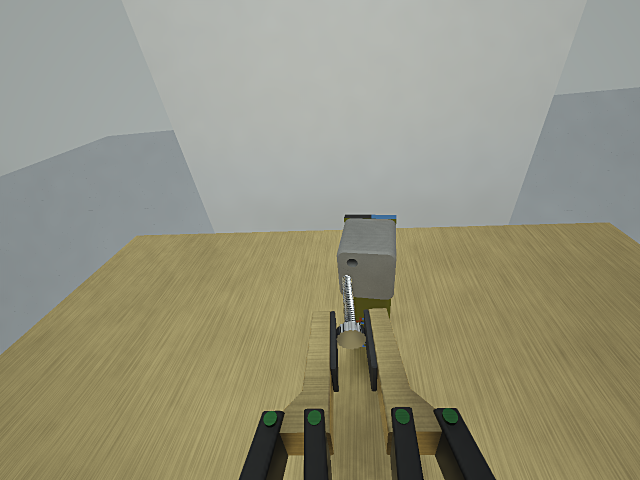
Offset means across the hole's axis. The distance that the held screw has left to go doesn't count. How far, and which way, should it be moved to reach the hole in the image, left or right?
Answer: 2 mm right
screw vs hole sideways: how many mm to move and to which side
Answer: 2 mm, right
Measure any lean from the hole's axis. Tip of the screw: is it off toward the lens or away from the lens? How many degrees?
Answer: Away from the lens, 5°
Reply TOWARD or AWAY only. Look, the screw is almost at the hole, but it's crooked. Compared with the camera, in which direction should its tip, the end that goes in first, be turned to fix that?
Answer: TOWARD
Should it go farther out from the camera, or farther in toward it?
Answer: Farther in toward the camera, 7 mm.
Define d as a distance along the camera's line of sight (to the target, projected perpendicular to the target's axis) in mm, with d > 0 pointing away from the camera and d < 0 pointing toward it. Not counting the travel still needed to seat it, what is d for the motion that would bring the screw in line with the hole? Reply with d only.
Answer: -7
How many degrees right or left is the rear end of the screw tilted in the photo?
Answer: 10° right.
